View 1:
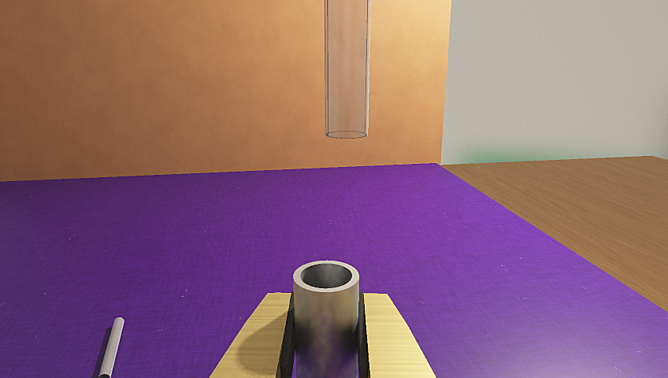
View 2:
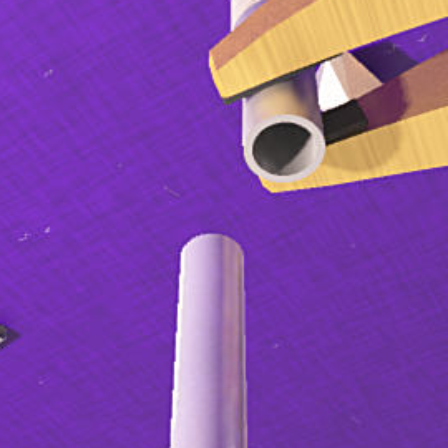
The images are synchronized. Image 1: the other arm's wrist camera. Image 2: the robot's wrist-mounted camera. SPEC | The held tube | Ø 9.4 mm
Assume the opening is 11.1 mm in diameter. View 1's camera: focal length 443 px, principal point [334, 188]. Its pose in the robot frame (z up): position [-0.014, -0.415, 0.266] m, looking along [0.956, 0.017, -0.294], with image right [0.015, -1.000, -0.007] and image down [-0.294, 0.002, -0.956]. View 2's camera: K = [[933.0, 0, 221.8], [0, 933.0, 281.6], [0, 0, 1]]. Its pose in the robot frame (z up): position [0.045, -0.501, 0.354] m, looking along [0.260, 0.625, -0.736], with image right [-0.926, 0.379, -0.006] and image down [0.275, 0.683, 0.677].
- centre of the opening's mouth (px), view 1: [326, 275]
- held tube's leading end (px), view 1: [346, 134]
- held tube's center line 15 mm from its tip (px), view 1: [347, 63]
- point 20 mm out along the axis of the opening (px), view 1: [325, 185]
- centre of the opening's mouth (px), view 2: [284, 149]
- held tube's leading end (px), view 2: [212, 257]
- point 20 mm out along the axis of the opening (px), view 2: [289, 222]
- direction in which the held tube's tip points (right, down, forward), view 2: [0.01, -0.67, 0.74]
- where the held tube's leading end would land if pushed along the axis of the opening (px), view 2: [215, 150]
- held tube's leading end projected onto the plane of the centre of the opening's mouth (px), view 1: [345, 252]
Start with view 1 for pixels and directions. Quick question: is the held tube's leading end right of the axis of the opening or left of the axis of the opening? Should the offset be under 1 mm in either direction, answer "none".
right
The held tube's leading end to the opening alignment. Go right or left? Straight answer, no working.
left
